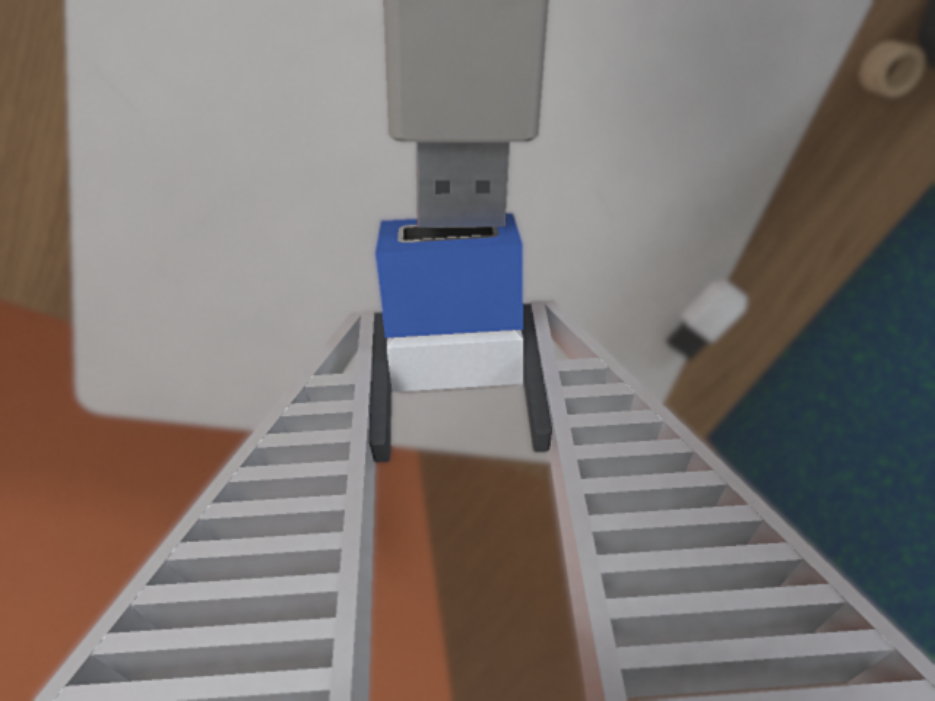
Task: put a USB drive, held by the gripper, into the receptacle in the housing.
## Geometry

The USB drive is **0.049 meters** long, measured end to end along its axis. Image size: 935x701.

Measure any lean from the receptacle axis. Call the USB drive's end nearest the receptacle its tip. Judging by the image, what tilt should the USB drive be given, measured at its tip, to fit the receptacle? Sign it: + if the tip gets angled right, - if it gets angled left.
4°
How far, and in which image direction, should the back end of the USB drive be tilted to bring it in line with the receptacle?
4° to the left
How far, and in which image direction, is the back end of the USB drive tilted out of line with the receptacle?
4° to the right
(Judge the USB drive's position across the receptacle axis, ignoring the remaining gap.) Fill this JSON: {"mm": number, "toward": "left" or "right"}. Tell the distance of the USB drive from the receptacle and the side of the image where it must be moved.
{"mm": 1.8, "toward": "left"}
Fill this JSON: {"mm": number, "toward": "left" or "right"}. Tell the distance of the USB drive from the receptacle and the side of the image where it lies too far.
{"mm": 1.8, "toward": "right"}
